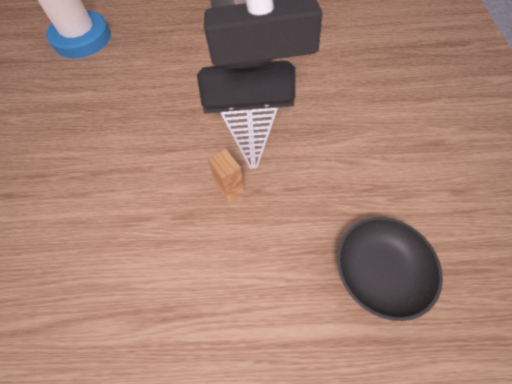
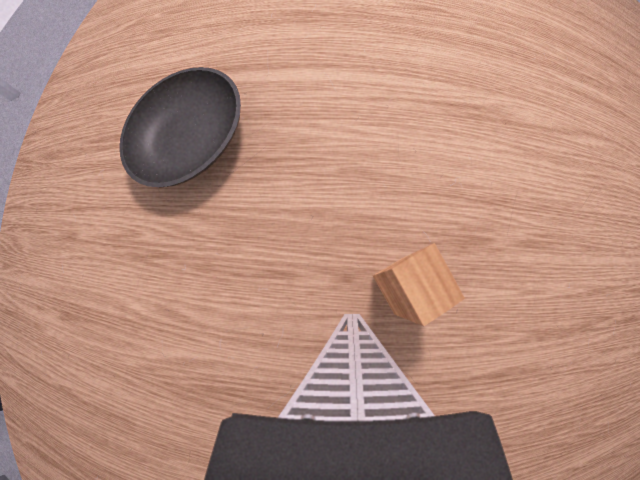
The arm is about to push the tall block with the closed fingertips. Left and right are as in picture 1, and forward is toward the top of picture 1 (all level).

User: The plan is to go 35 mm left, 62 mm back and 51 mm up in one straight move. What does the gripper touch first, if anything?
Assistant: The tall block
